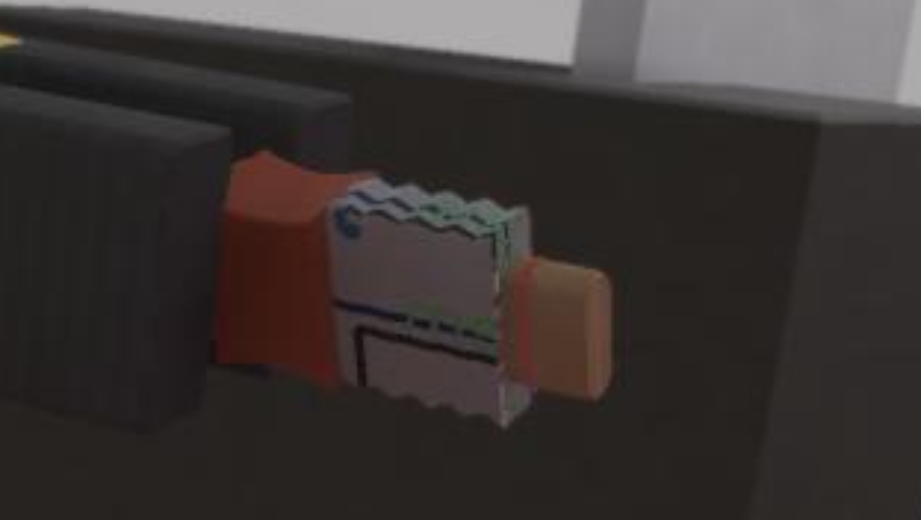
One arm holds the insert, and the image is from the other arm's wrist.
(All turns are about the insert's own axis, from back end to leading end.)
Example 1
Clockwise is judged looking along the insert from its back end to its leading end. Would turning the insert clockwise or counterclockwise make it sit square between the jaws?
counterclockwise
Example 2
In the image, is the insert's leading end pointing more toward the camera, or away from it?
toward
